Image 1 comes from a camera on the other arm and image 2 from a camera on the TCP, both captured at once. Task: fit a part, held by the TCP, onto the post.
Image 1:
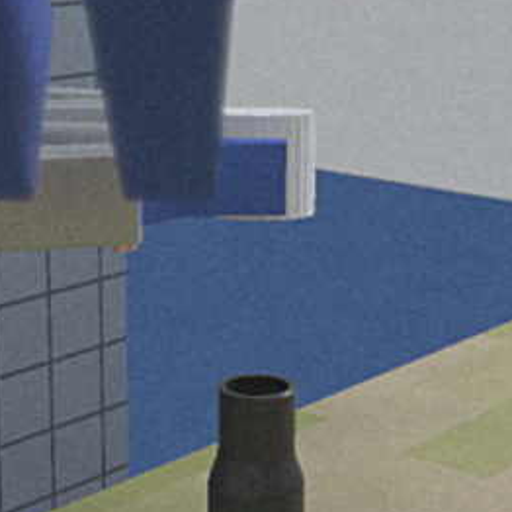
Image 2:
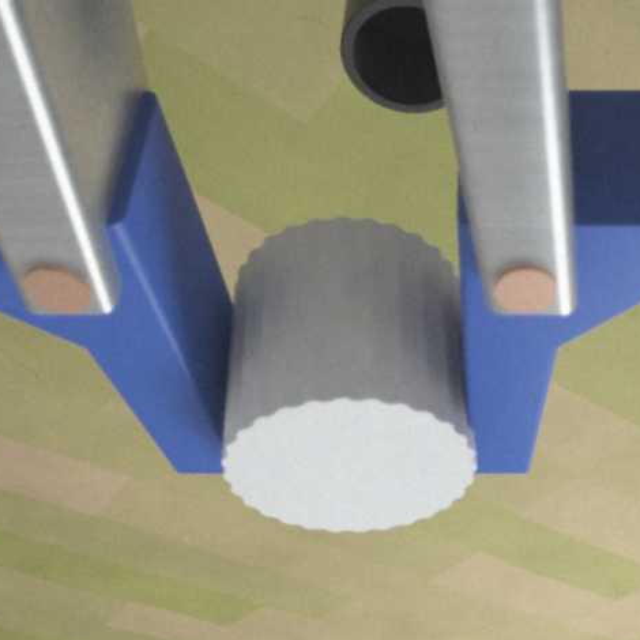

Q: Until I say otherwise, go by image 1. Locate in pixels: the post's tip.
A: (256, 385)

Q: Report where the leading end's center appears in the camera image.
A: (258, 212)

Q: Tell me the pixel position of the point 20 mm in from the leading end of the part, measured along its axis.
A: (258, 117)

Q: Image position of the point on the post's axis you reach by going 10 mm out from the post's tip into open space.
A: (257, 341)

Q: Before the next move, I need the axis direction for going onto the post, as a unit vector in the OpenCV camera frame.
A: [-0.01, 0.97, 0.23]

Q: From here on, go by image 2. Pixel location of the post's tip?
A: (409, 58)

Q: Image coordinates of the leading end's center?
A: (350, 300)

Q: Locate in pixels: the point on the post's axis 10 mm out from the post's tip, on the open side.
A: (405, 111)

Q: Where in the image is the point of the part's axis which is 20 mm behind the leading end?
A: (351, 461)

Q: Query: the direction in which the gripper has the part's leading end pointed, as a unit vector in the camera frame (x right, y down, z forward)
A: [-0.08, -0.86, 0.51]

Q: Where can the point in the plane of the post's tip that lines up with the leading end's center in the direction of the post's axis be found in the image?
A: (375, 58)

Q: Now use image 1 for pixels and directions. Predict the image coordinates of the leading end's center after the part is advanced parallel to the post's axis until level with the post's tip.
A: (257, 391)

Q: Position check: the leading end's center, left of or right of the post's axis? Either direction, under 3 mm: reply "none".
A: none

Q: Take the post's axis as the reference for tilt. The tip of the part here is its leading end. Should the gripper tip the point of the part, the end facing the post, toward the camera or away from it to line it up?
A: Away from it

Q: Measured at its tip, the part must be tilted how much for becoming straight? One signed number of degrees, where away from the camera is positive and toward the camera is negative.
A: +5°

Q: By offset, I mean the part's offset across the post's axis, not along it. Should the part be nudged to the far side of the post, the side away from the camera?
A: Yes
